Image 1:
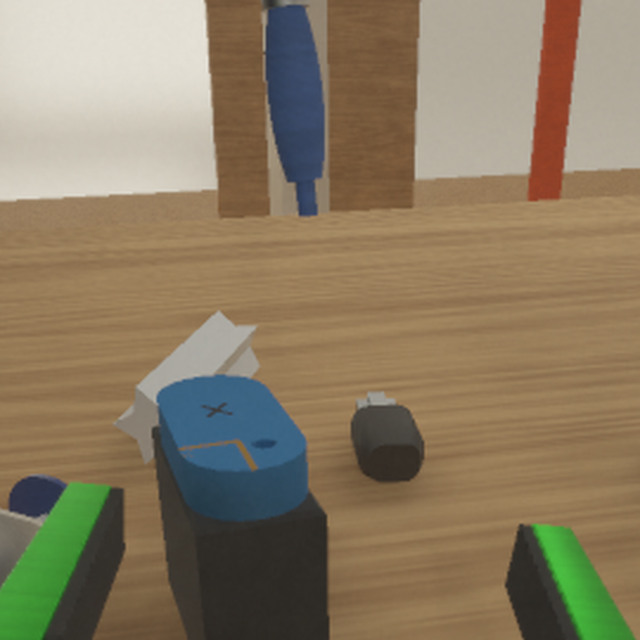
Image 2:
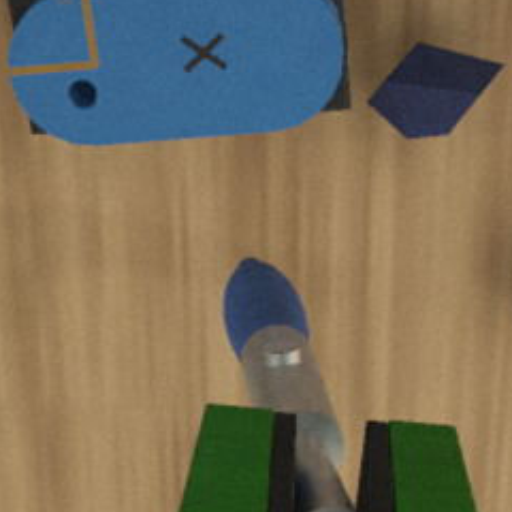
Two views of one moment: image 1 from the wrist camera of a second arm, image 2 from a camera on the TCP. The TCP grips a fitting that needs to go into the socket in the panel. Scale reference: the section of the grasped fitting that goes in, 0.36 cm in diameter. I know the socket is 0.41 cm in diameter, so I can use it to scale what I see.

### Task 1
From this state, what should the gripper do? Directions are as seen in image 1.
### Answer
Swing the fitting's back end 5° right and 7° closer to the camera, pivoting on its tip. Shift the fitting 9 mm left and 27 mm closer to the camera. Then guide it straight in.
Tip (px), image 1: (308,215)
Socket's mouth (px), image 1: (263,443)
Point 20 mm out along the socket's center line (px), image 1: (257,329)
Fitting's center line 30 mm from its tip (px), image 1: (287,27)
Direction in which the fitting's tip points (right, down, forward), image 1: [0.11, 0.91, 0.40]
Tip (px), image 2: (250,270)
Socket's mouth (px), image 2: (82,94)
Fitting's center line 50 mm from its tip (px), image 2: (295,420)
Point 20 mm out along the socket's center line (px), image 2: (61,134)
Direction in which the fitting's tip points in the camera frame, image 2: [-0.13, -0.43, 0.89]
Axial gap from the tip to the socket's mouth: 32 mm
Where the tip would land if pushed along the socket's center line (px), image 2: (259,189)
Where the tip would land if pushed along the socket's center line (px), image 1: (312,386)
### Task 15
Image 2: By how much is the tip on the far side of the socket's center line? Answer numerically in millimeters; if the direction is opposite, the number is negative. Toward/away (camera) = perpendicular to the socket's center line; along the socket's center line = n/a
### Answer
5
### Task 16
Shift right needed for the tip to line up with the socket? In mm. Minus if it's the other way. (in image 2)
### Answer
-28
